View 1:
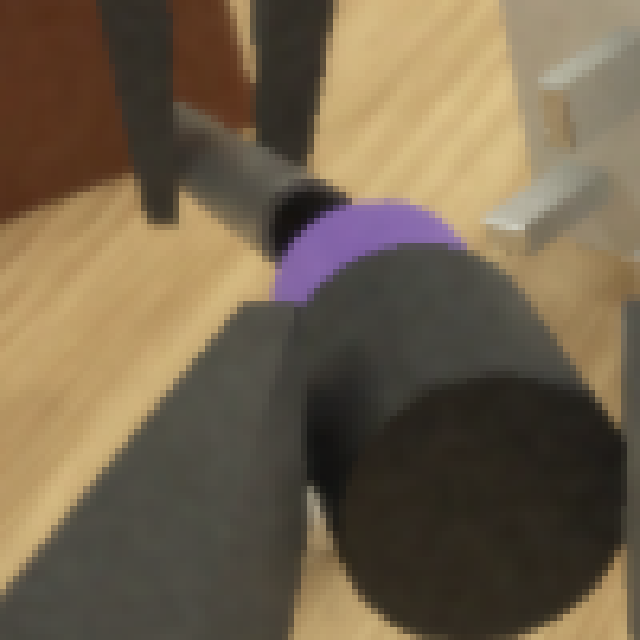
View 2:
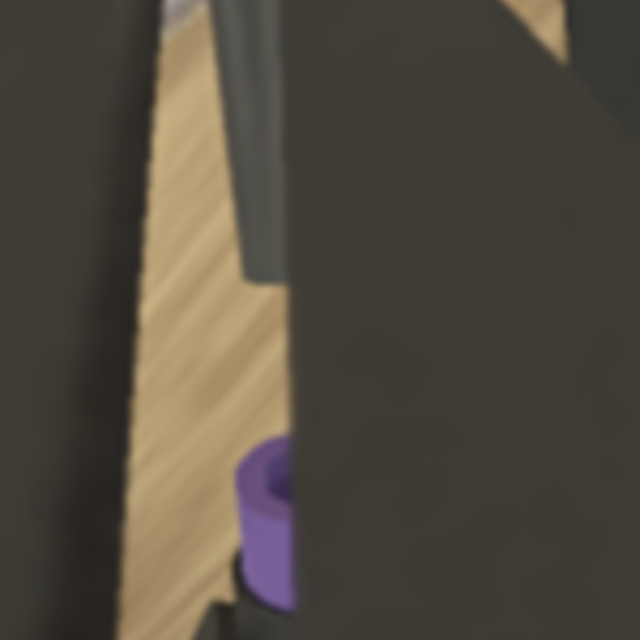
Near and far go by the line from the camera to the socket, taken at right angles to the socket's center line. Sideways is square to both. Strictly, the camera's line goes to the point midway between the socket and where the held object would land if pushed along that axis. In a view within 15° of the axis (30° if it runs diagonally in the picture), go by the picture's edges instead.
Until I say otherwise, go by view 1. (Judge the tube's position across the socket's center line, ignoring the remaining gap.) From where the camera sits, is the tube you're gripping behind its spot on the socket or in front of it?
Behind
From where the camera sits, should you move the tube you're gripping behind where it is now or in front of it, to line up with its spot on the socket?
In front
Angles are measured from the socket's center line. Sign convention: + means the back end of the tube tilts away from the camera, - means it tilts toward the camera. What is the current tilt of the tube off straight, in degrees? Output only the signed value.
+9.3
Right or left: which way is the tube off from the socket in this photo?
It's off to the left.
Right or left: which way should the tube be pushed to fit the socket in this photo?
It should be pushed to the right.
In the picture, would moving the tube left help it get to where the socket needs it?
No
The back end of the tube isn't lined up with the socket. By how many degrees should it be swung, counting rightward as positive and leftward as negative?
+6.8°
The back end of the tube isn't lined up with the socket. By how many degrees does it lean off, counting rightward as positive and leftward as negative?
-6.8°
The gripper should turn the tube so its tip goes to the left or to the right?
So the tip goes to the left.
